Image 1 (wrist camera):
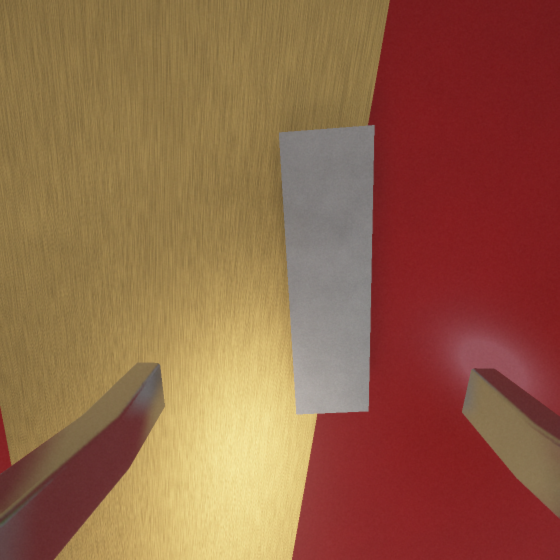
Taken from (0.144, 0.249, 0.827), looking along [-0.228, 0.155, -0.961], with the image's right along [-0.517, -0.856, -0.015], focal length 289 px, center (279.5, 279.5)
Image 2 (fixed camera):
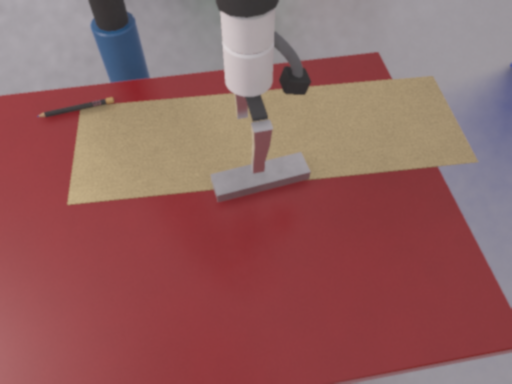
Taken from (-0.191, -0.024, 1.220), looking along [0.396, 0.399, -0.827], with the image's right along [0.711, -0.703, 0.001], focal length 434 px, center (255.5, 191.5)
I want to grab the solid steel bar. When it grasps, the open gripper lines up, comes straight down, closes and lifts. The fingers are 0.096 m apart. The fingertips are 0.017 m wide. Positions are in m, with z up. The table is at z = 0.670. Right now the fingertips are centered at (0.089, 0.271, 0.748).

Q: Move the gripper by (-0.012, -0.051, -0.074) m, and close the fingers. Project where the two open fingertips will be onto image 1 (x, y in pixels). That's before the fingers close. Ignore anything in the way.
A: (304, 276) and (481, 278)

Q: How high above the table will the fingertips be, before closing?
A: 0.005 m

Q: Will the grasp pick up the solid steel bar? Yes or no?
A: No
